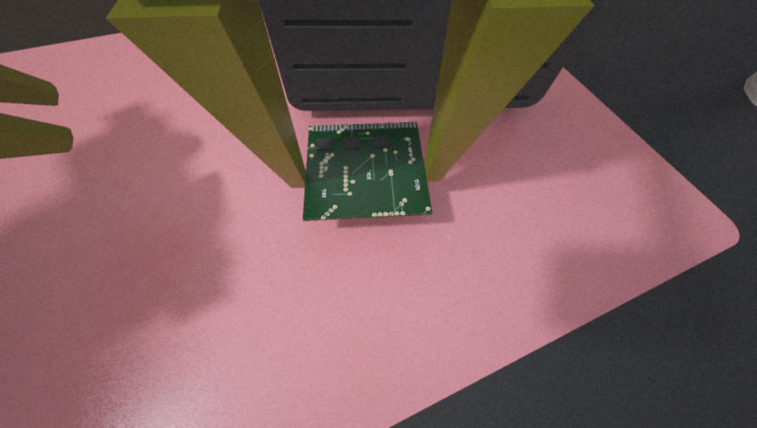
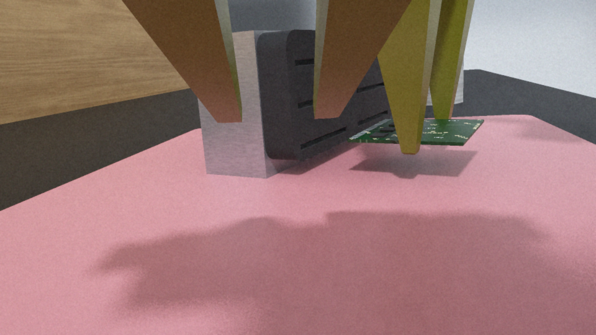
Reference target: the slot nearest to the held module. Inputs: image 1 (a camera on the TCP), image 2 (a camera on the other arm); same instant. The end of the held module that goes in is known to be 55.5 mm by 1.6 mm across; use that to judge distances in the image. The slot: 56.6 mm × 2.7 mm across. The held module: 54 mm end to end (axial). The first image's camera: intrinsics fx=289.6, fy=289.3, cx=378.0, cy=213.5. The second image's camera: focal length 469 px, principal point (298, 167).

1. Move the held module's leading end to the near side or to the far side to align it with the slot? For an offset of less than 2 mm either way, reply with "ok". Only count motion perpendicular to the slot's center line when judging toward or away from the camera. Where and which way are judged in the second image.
near side
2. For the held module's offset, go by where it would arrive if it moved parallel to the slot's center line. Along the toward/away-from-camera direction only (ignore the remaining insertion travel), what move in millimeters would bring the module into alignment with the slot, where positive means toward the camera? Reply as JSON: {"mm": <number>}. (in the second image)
{"mm": 4.3}
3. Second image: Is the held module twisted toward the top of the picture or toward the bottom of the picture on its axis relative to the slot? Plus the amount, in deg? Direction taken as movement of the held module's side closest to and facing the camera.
down, 2°
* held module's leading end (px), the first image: (363, 124)
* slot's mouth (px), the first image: (352, 100)
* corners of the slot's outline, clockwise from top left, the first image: (301, 99), (402, 98), (402, 101), (302, 103)
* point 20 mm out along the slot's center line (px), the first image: (353, 126)
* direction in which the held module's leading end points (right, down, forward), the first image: [-0.06, -0.88, 0.47]
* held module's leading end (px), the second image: (367, 129)
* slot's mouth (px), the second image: (326, 137)
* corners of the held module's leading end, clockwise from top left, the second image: (347, 138), (384, 118), (384, 121), (347, 141)
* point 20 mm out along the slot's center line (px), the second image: (360, 138)
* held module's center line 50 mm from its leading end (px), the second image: (465, 131)
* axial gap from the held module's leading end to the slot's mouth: 22.6 mm
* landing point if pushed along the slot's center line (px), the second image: (329, 128)
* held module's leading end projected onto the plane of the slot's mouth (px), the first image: (361, 94)
